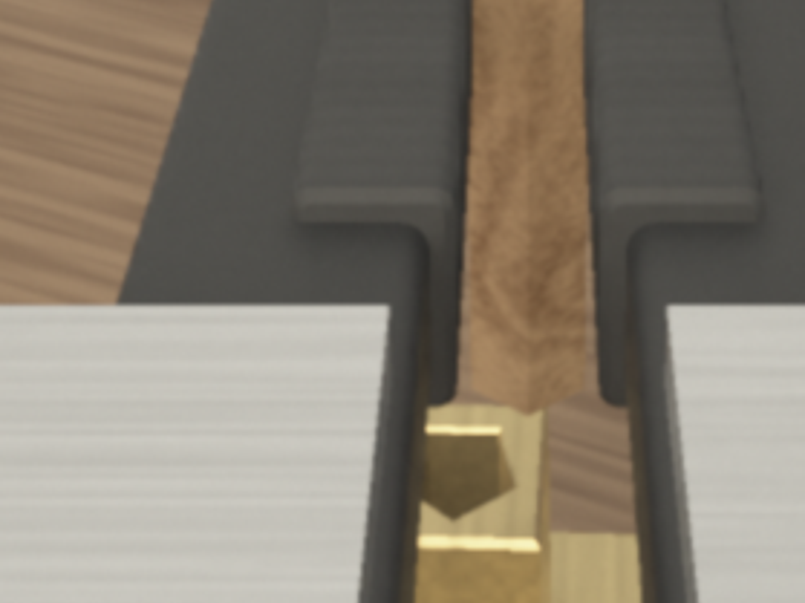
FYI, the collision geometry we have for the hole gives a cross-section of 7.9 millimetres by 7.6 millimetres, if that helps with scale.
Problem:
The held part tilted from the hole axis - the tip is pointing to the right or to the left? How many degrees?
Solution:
Left, 1.1°
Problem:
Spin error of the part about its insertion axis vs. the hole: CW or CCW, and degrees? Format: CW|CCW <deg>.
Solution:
CCW 3.0
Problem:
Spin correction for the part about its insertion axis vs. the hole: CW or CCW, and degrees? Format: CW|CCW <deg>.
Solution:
CW 3.0
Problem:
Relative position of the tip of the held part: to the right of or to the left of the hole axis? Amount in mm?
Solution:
Right, 4.8 mm
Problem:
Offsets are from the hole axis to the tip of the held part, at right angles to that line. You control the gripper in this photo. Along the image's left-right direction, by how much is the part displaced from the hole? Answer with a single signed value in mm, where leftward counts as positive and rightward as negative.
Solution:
-4.8 mm
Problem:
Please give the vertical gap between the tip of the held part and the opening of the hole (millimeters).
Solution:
10.2 mm
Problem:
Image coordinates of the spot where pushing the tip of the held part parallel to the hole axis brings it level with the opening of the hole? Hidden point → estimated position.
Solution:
[530, 491]
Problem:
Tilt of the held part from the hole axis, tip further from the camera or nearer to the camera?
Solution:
Nearer
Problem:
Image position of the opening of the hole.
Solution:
[458, 468]
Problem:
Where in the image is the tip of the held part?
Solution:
[528, 375]
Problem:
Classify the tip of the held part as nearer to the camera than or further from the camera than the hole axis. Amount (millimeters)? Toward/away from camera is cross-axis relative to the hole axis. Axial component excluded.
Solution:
Nearer, 2.2 mm
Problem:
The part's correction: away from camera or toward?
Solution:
Away from the camera.
